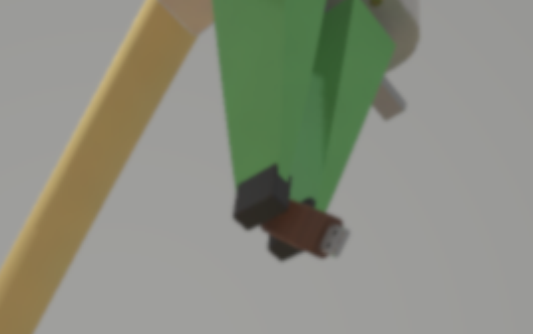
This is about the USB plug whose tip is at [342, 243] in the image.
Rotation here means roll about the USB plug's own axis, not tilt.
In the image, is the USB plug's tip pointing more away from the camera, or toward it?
toward
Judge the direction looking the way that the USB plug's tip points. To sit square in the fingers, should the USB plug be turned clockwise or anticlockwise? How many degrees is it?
16° anticlockwise
